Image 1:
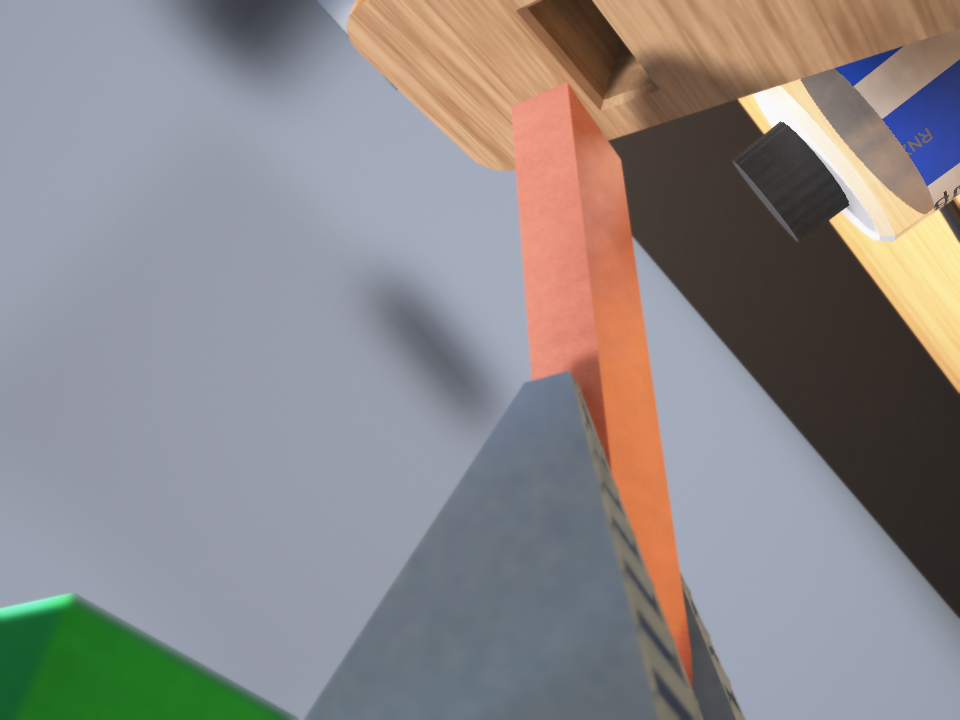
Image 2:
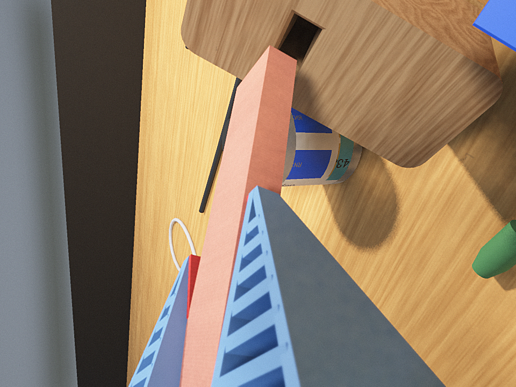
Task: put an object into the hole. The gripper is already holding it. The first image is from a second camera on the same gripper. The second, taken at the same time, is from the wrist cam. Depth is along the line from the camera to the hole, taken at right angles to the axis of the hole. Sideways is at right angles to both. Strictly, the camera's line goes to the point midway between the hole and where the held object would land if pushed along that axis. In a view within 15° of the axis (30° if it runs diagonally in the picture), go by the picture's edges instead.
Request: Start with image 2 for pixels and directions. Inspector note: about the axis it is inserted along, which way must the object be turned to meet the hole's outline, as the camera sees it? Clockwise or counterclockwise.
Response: counterclockwise

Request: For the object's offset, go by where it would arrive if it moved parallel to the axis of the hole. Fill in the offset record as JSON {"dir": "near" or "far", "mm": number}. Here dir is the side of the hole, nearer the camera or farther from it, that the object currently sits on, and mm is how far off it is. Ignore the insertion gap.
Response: {"dir": "far", "mm": 4.0}

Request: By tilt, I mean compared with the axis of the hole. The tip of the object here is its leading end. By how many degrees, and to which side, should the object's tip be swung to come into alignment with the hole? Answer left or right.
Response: 15 degrees, right

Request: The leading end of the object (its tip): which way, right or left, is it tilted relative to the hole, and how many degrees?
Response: Left, 15°

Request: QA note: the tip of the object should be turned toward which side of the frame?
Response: Right

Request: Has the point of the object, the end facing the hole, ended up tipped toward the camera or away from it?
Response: Toward the camera

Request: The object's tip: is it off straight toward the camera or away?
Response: Toward, by 10°.

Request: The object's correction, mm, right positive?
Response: 4.0 mm

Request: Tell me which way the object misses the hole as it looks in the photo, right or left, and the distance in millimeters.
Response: Left, 4.0 millimeters

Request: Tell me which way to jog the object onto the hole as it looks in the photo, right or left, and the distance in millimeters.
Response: Right, 4.0 millimeters
